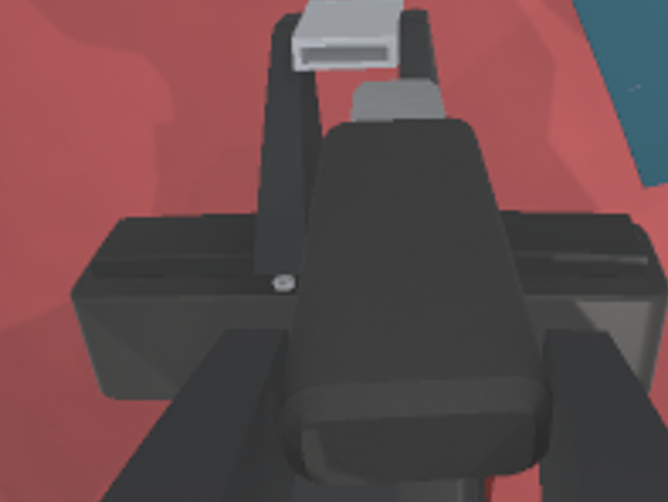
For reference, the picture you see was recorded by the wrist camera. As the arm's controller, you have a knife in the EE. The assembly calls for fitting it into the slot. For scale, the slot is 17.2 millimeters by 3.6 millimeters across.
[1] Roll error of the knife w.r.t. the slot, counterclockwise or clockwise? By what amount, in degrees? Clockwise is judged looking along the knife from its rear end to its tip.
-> 0°
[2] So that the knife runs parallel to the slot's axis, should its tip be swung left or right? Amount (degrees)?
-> right, 2°
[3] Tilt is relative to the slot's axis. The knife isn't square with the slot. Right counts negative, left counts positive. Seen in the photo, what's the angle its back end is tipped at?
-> -2°
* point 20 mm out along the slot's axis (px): (330, 98)
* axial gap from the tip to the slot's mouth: 3.9 mm
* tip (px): (396, 82)
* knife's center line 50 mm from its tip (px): (401, 186)
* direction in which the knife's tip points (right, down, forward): [-0.09, -0.61, 0.79]
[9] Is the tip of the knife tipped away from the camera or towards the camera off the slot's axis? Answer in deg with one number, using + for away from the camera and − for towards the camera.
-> 9
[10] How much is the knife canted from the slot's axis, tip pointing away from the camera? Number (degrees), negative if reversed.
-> 9
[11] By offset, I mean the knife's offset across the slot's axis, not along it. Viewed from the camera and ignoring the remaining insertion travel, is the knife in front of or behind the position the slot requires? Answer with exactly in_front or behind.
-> behind
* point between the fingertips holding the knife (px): (416, 364)
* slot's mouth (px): (343, 54)
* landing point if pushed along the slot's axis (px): (397, 74)
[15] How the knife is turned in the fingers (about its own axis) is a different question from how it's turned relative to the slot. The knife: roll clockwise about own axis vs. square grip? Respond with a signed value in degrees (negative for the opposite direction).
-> 0
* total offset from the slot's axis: 11.4 mm
